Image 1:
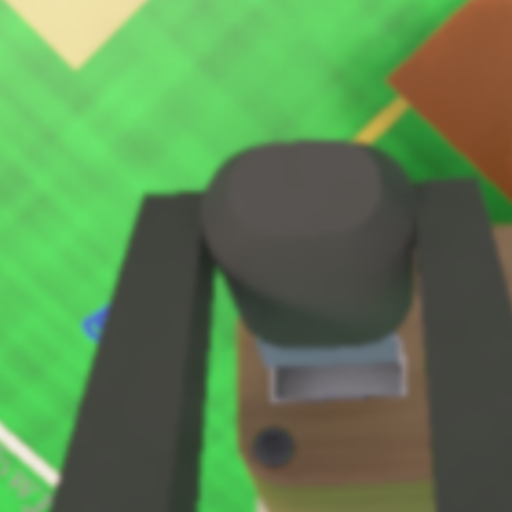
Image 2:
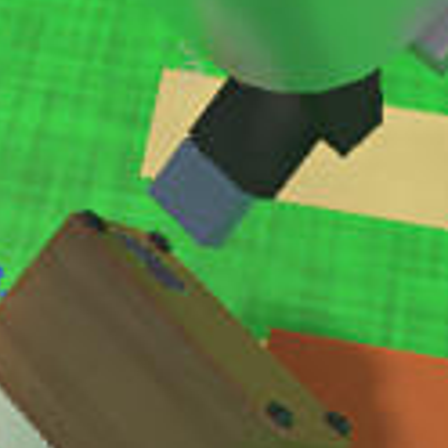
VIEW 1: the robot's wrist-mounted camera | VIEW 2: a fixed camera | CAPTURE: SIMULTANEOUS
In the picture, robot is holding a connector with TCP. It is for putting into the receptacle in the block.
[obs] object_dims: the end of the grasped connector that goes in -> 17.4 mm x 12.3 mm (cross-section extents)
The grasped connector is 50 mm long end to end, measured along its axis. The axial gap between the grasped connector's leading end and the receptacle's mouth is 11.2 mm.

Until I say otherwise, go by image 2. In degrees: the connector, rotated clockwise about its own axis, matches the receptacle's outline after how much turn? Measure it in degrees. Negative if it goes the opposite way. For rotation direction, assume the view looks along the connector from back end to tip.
0
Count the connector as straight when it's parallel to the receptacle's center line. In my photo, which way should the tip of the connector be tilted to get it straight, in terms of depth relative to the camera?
Toward the camera
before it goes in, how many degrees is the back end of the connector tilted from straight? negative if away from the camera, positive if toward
+6°
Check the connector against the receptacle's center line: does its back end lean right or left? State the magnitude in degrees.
2° left
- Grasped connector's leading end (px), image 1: (330, 321)
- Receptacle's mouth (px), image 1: (337, 355)
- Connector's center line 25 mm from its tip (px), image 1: (319, 264)
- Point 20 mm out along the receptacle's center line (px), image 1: (328, 301)
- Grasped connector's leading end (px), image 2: (188, 220)
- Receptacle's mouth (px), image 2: (152, 263)
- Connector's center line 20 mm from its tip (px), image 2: (247, 143)
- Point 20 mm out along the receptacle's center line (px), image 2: (215, 187)
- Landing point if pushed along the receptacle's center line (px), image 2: (153, 262)
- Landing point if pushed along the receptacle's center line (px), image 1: (335, 351)
